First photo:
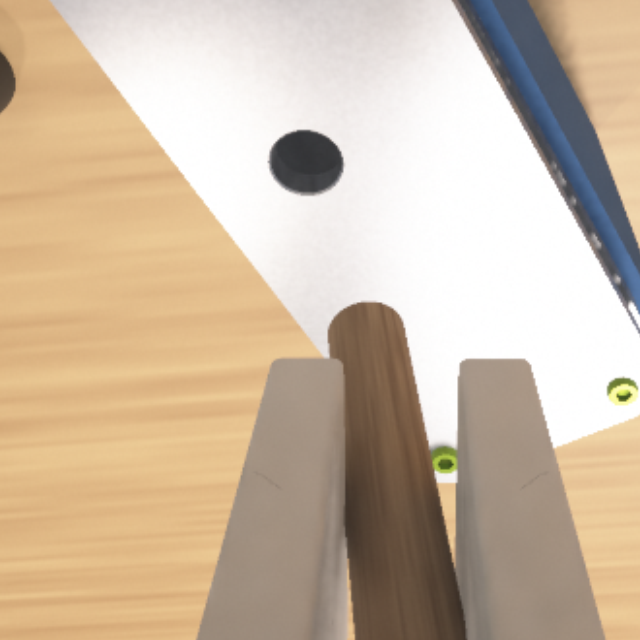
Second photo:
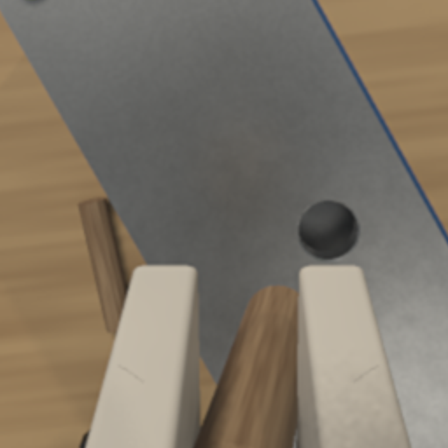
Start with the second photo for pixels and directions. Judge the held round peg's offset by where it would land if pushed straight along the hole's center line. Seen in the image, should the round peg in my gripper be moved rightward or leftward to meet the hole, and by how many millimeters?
Rightward, 8.5 mm
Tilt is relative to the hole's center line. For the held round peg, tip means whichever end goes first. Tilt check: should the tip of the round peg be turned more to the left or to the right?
left
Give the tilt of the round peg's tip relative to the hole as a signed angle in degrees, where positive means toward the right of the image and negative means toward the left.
+8°
